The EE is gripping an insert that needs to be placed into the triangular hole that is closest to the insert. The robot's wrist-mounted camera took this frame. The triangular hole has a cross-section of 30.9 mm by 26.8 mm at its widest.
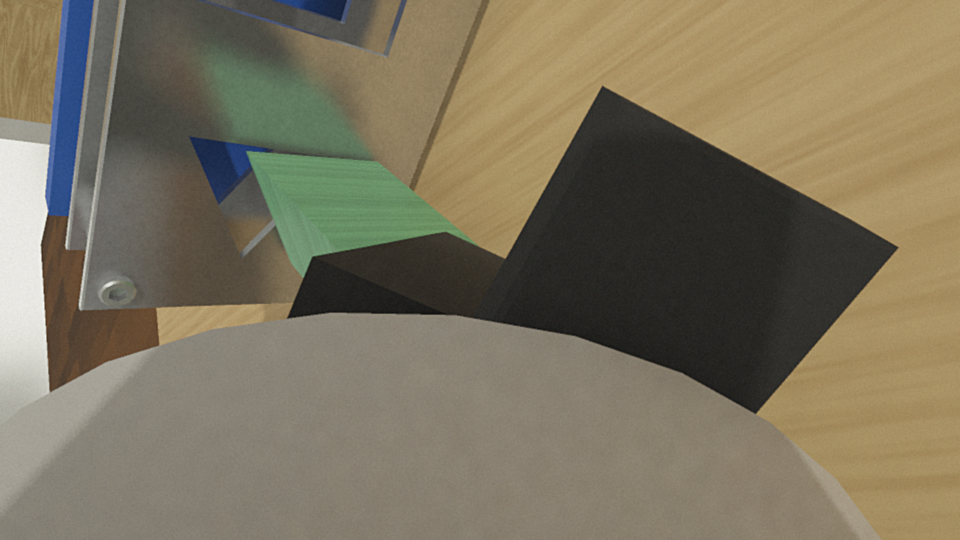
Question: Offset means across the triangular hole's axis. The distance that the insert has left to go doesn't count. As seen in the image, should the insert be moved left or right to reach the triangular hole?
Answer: Left
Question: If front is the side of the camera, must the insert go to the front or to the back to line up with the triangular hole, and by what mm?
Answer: To the front, 6.1 mm.
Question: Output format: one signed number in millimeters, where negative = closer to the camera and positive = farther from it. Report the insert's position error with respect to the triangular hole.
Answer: 6.1
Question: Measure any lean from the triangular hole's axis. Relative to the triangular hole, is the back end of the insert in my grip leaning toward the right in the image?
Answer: Yes
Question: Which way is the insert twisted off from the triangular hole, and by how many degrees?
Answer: Counterclockwise, 1.9°
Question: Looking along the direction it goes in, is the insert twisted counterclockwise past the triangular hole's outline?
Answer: Yes.
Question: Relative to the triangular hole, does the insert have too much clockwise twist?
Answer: No.
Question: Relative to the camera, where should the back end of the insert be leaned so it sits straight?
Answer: Toward the camera
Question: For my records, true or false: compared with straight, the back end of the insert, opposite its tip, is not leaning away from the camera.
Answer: False
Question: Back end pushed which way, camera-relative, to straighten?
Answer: Toward the camera.
